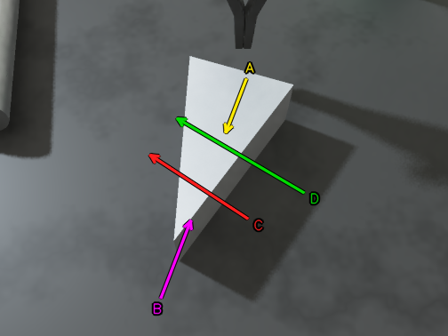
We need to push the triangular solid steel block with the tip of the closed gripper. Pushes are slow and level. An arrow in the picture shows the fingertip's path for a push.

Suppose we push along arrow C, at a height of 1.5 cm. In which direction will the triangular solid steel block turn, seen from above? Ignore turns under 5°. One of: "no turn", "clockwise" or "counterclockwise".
clockwise
